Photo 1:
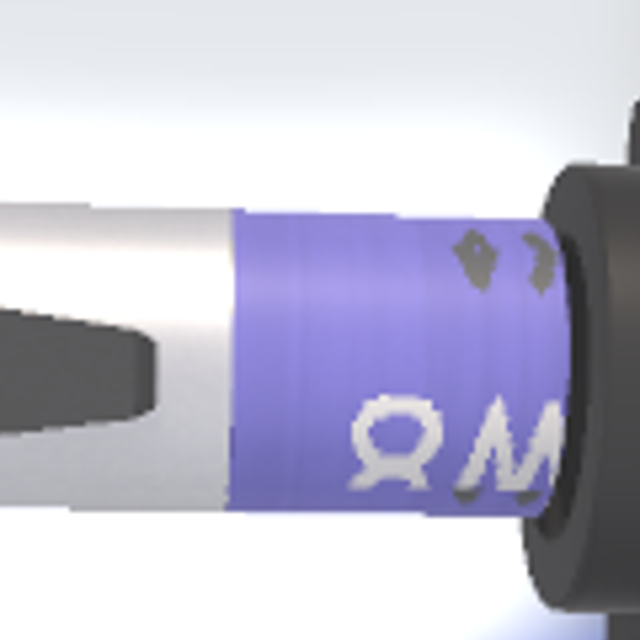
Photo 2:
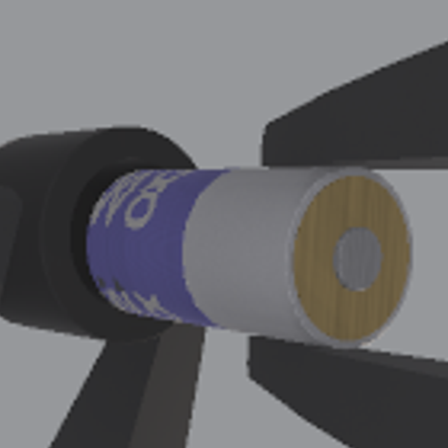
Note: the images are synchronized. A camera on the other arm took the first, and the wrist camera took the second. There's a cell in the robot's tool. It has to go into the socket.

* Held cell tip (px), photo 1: (539,369)
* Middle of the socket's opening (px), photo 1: (554,387)
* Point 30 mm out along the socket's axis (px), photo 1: (212,373)
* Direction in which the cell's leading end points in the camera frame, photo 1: [0.99, 0.02, 0.11]
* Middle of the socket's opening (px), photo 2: (133,235)
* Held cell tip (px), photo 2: (146,242)
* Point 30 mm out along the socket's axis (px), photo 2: (247,240)
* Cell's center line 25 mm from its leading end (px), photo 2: (237,249)
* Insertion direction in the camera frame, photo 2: [-0.59, -0.04, 0.81]
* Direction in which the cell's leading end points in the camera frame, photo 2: [-0.57, -0.06, 0.82]
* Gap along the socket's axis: 2 mm
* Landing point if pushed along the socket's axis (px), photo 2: (140,242)
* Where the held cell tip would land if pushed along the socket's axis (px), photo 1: (558,369)
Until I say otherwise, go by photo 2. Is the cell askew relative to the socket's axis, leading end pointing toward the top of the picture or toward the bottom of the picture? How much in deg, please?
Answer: 1° up
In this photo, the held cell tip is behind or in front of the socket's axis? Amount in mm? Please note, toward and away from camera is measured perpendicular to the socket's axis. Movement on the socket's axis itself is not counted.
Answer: 2 mm behind
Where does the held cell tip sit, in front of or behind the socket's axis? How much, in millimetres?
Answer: 2 mm behind
